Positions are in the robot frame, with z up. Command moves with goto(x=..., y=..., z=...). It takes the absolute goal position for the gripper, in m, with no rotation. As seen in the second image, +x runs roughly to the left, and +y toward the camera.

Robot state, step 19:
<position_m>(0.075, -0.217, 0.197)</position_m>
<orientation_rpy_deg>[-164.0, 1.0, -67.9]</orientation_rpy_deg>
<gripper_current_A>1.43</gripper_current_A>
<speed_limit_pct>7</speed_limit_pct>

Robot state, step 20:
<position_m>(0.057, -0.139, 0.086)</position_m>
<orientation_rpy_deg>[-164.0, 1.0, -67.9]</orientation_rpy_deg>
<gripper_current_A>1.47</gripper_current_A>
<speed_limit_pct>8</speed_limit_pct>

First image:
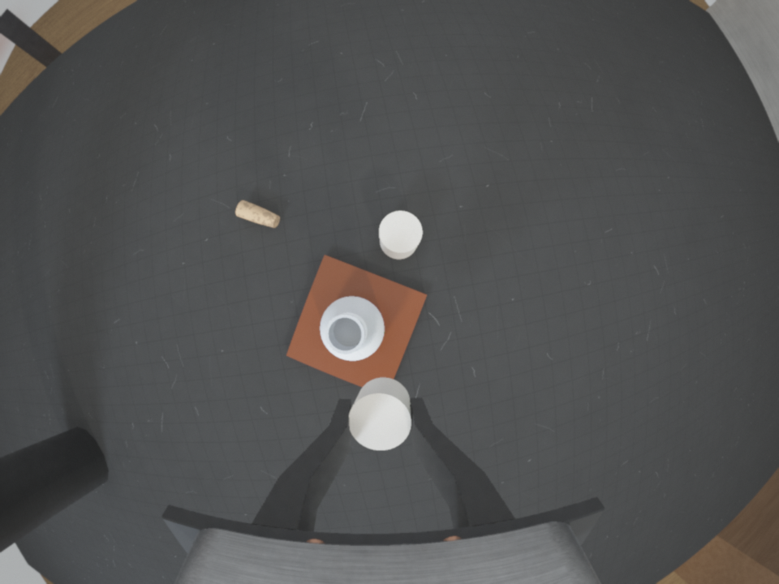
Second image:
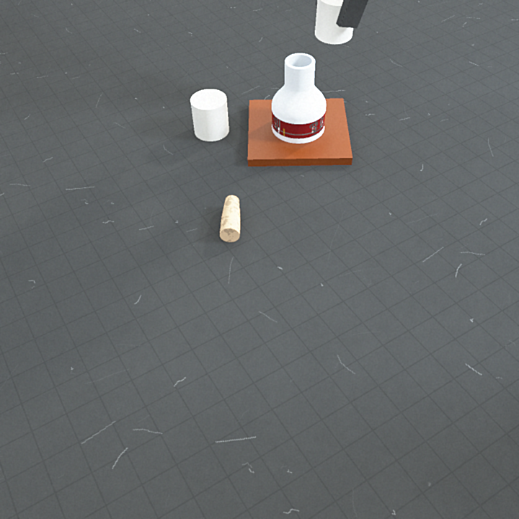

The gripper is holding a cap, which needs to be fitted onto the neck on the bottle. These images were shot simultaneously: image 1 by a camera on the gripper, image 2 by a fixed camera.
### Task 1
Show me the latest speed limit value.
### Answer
8%
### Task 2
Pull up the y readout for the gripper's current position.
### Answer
-0.139 m
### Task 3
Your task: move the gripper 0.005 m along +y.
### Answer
goto(x=0.057, y=-0.134, z=0.086)
